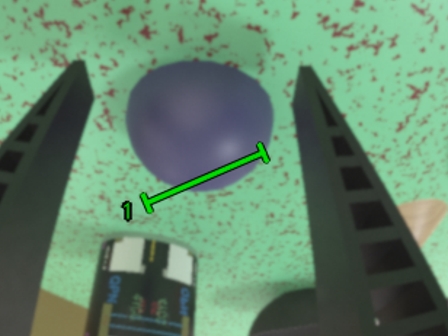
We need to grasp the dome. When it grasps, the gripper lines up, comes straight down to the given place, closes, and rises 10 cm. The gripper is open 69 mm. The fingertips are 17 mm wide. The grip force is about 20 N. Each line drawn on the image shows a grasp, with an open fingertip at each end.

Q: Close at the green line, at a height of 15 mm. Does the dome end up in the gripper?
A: No.
